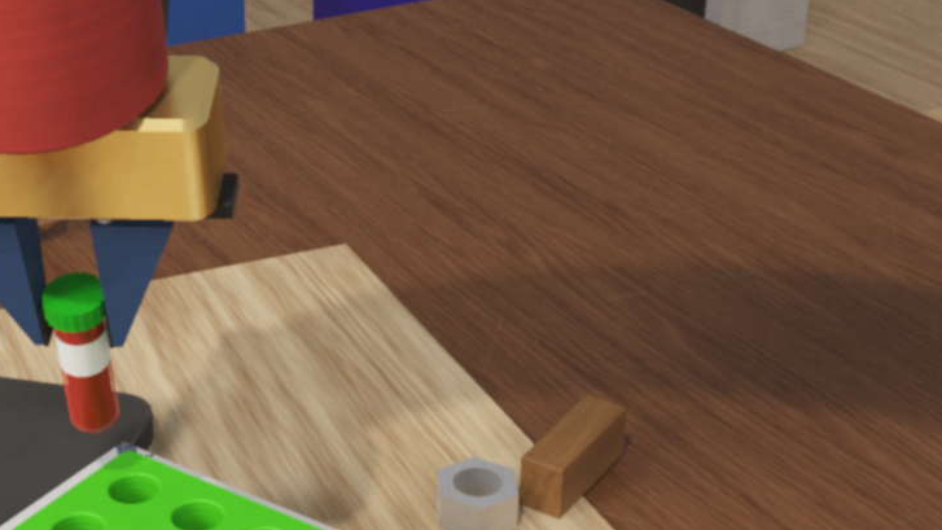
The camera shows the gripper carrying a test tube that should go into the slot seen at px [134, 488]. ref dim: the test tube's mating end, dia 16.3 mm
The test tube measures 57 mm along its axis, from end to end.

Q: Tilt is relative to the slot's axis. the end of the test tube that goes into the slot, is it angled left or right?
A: right
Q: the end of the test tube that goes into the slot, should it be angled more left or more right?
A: left
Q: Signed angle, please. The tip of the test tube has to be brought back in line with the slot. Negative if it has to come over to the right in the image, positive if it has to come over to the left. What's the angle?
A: 3°
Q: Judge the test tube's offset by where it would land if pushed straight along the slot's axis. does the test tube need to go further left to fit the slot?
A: no
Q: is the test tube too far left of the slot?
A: yes
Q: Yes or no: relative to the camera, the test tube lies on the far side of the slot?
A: Yes
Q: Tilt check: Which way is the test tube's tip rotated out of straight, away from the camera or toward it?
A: The tip is rotated 15° away from the camera.
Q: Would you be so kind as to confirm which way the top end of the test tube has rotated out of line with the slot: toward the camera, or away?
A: Toward
